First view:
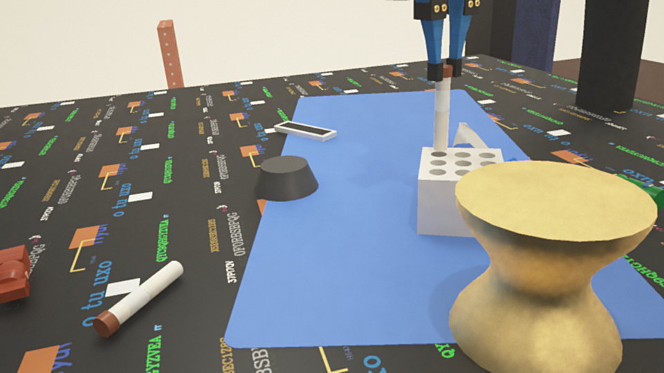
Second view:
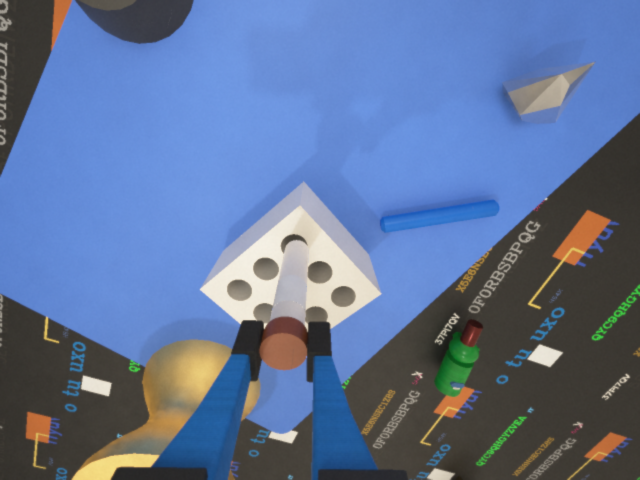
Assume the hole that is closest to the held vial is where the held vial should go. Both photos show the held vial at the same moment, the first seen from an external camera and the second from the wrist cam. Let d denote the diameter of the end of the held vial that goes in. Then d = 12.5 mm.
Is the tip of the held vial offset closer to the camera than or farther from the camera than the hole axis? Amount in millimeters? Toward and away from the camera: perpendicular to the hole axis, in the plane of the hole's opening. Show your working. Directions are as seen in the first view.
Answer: The first view: tip at (440, 149), hole at (438, 154)
The second view: tip at (296, 250), hole at (294, 246)
Let g be the gap along the axis, d the offset away from the first view's camera, and s the offset to the right in the first view
s ≈ 1.3 mm
In the first view it looks 4.4 mm out along the axis: 0.94 g + 0.35 d = 4.4
In the second view it looks 1.7 mm out along the axis: 0.42 g - 0.7 d + 0.57 s = 1.7
Solving: g = 4.2 mm, d = 1.2 mm
=> Farther, 1.2 mm

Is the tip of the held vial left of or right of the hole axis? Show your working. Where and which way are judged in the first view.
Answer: Tip at (440, 149), hole at (438, 154)
Gap along the axis ≈ 4.3 mm
Pushed straight in, it lands at (440, 153)
Its miss has a component of 1.5 px right
Scale that way ≈ 1.13 px/mm
Offset = 1.5 / 1.13 = 1.3 mm
=> Right
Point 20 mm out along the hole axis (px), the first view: (439, 133)
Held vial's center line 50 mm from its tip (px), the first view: (442, 94)
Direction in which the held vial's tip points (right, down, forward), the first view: [0.06, 0.91, 0.41]
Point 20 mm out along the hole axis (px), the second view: (291, 264)
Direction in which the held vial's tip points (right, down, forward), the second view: [-0.01, -0.40, 0.92]
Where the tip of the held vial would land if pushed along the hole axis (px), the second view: (297, 246)

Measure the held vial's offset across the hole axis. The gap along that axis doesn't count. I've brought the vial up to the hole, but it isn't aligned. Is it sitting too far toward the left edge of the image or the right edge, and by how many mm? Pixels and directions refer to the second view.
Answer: The right edge, 1.8 mm

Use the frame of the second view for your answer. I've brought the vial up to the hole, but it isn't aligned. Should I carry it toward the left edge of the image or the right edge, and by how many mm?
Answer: The left edge, 1.8 mm
